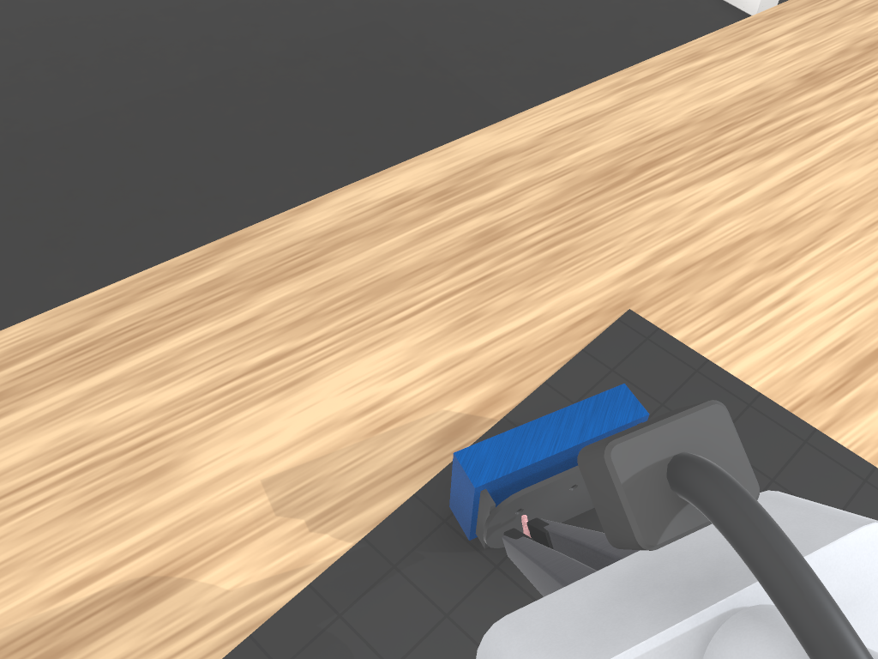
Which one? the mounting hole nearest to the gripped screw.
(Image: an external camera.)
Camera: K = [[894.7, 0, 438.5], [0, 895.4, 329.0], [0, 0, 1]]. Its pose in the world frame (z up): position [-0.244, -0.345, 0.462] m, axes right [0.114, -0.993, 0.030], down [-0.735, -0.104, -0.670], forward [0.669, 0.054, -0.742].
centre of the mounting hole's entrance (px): (519, 511)
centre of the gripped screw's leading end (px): (524, 517)
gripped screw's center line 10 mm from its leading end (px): (526, 530)
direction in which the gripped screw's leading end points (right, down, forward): [-0.01, -0.44, 0.90]
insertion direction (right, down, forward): [-0.45, -0.67, 0.59]
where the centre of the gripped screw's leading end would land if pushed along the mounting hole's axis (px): (521, 512)
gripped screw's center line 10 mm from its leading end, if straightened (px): (534, 533)
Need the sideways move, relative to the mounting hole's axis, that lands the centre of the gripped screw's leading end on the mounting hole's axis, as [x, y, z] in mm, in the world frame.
[-0.7, 1.1, 2.4]
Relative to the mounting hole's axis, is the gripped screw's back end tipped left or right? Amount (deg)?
15° left
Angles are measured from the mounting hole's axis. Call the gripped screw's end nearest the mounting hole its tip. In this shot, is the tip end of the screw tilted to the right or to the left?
It's tilted to the right.
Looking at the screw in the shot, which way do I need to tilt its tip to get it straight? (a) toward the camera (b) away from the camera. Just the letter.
a
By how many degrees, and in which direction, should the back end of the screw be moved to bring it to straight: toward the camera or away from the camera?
31°, away from the camera
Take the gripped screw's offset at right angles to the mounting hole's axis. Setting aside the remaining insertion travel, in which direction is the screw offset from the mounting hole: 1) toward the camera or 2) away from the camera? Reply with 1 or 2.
2
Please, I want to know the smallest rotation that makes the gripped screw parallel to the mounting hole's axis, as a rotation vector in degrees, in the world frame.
[12, -19, 25]
